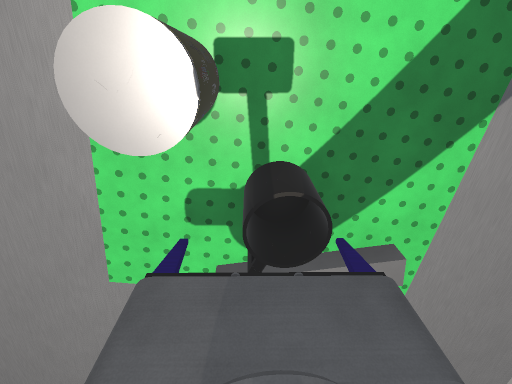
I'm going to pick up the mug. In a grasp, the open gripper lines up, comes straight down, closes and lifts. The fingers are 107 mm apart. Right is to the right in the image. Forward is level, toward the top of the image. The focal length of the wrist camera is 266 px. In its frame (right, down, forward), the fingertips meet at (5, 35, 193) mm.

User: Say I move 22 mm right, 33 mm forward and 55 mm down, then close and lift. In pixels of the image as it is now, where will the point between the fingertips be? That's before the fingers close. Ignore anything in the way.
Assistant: (285, 171)

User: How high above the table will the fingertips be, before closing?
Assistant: 48 mm

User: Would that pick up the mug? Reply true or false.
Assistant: false

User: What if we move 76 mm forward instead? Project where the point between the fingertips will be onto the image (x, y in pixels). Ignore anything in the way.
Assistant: (263, 136)

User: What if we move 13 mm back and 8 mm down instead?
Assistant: (261, 248)

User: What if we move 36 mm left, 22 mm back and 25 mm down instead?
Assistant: (217, 245)

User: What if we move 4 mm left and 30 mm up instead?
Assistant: (258, 269)

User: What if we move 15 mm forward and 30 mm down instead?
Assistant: (261, 203)

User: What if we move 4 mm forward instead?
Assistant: (262, 236)

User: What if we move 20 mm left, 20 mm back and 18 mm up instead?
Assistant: (235, 279)

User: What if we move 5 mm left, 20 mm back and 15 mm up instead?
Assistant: (255, 276)
